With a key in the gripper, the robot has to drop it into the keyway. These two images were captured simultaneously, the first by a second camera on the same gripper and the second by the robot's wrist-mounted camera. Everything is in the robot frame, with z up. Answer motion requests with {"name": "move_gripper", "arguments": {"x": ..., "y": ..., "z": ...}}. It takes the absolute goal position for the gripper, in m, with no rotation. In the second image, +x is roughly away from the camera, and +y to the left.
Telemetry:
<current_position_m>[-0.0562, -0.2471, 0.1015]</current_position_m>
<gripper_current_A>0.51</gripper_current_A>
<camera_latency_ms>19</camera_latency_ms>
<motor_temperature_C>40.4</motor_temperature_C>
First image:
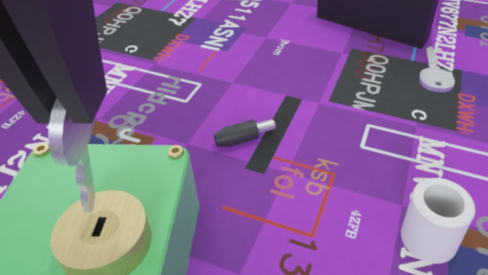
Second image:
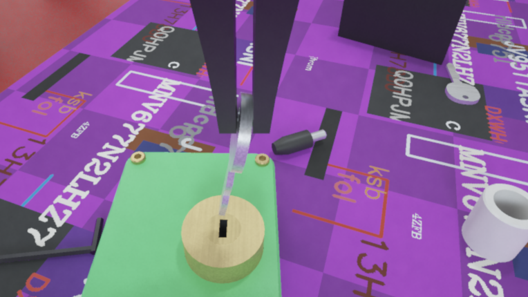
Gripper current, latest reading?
0.51 A

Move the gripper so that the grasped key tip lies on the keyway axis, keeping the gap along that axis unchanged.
{"name": "move_gripper", "arguments": {"x": -0.0556, "y": -0.2472, "z": 0.1015}}

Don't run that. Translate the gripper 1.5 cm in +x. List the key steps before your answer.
Now at [-0.0562, -0.2471, 0.1015]
Move by [0.0150, 0.0000, 0.0000]
x: -0.0562 + 0.0150 = -0.0412
y: -0.2471 + 0.0000 = -0.2471
z: 0.1015 + 0.0000 = 0.1015
Answer: {"name": "move_gripper", "arguments": {"x": -0.0412, "y": -0.2471, "z": 0.1015}}
